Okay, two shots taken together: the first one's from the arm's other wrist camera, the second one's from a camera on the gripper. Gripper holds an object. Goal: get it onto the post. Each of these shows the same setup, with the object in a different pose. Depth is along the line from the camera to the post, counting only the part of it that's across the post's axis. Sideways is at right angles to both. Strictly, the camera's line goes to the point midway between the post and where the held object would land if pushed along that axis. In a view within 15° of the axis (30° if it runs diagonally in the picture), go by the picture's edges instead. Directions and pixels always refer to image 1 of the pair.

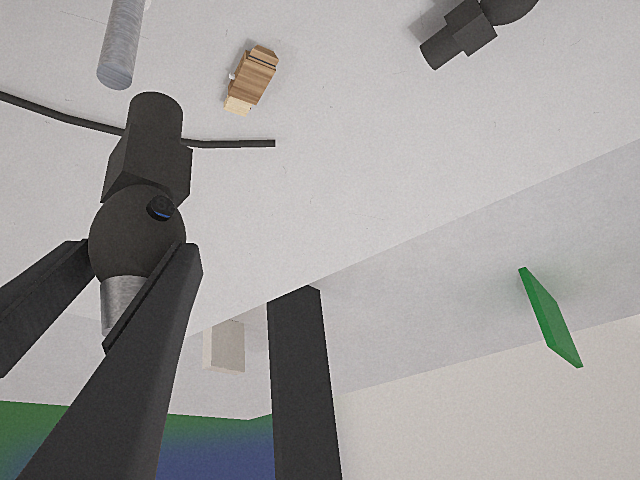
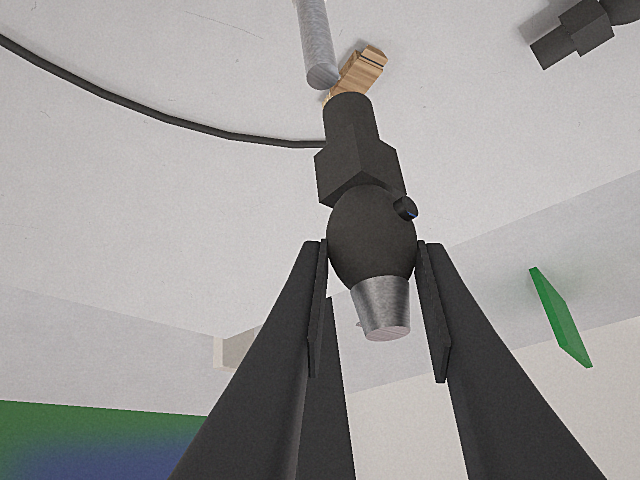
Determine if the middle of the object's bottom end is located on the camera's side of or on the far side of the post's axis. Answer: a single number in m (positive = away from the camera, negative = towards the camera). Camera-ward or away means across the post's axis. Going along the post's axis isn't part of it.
+0.0093

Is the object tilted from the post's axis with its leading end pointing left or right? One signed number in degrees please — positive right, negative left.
+1

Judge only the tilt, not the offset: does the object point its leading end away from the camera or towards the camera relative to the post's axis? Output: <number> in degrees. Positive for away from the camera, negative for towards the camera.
0
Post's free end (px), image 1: (114, 77)

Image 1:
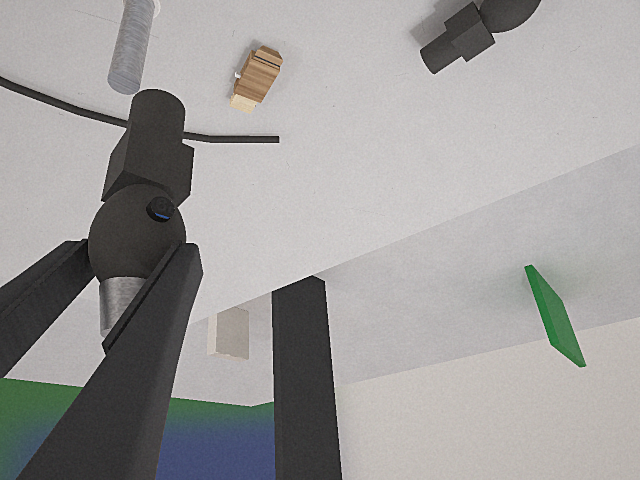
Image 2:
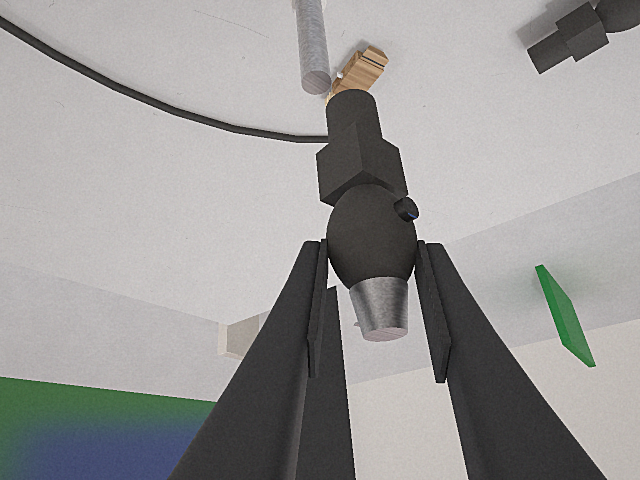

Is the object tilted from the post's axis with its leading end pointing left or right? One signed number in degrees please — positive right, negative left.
0

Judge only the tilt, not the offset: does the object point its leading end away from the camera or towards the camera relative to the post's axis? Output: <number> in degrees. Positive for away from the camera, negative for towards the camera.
0
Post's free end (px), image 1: (123, 82)

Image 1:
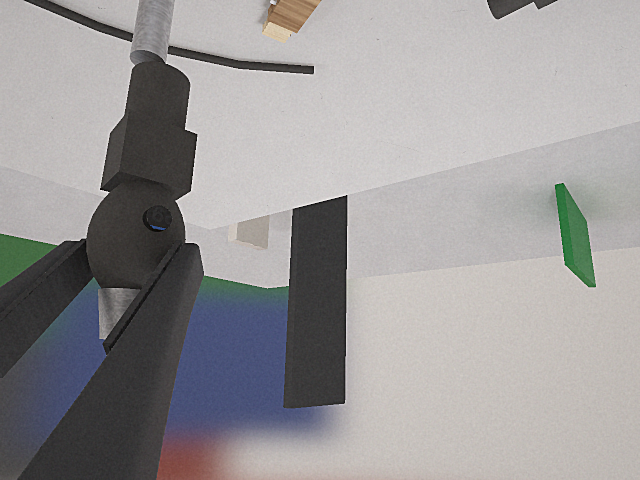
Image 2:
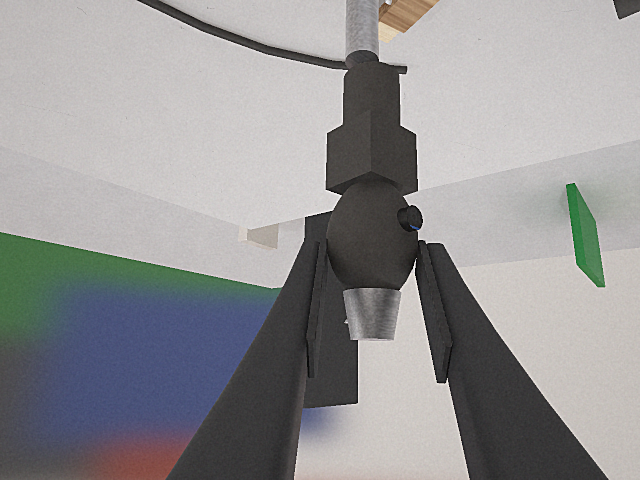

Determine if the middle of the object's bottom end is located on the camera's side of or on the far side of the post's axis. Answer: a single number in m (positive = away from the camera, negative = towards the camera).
+0.0022

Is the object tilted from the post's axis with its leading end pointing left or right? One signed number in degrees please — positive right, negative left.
0

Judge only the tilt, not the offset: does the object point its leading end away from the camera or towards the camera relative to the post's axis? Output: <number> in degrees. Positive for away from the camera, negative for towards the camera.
0
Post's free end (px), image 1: (147, 61)

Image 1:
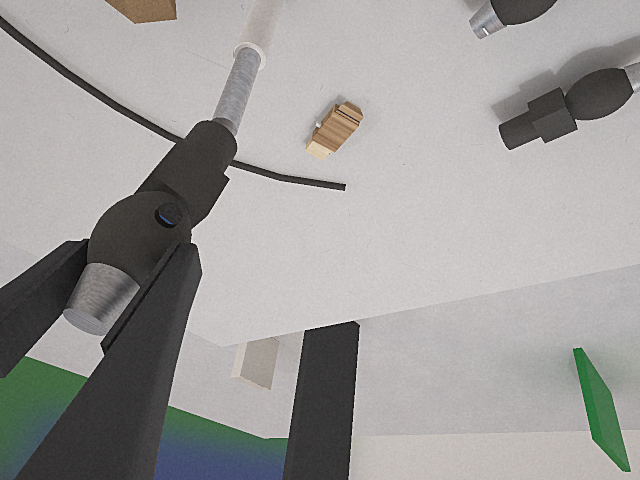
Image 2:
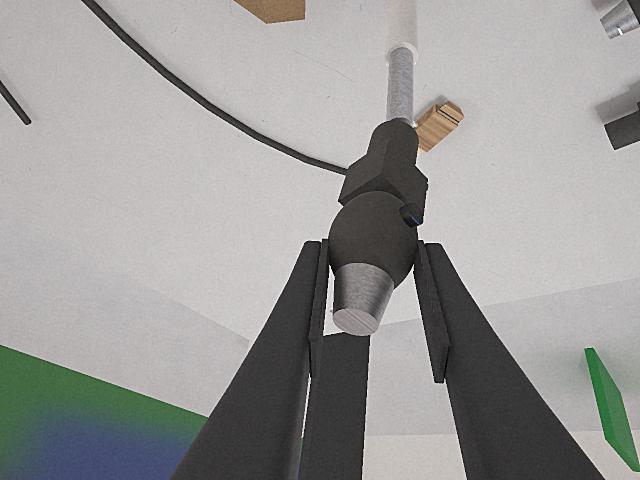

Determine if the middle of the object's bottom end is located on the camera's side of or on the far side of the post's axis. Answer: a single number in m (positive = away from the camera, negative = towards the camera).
+0.0009

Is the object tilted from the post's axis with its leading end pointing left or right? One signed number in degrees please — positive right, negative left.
+10

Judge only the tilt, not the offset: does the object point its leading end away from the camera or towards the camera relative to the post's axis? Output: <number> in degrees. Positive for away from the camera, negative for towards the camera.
+5
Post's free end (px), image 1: (223, 128)

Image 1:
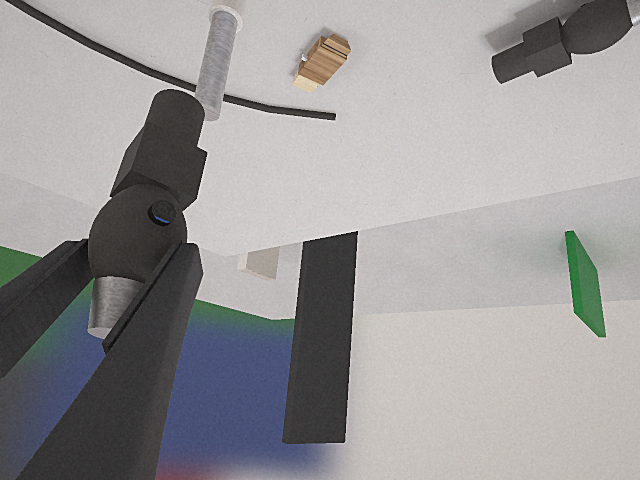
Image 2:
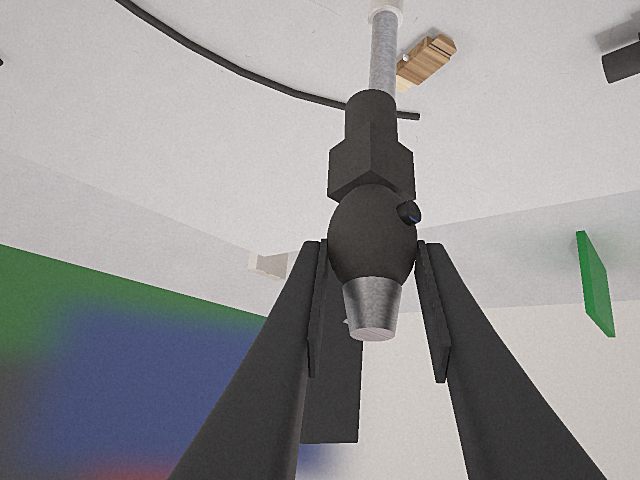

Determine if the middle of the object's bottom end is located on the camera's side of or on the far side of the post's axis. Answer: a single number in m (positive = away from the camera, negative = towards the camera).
-0.0092

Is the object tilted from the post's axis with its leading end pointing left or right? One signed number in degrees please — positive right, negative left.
+2

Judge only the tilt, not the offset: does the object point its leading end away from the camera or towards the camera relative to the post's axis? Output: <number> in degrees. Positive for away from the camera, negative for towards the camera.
+10
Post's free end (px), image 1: (205, 113)
